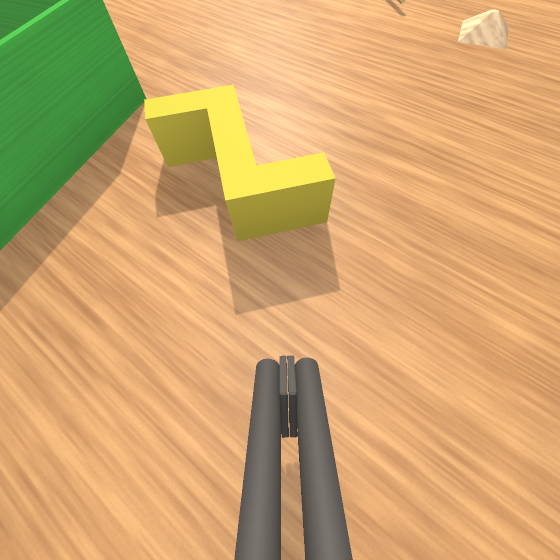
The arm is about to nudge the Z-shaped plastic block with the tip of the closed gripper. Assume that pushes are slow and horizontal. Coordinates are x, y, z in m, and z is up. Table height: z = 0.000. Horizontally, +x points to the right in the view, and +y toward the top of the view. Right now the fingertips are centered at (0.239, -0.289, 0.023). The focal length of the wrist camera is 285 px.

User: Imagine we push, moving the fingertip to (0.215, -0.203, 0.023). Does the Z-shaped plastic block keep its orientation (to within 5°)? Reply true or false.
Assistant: true
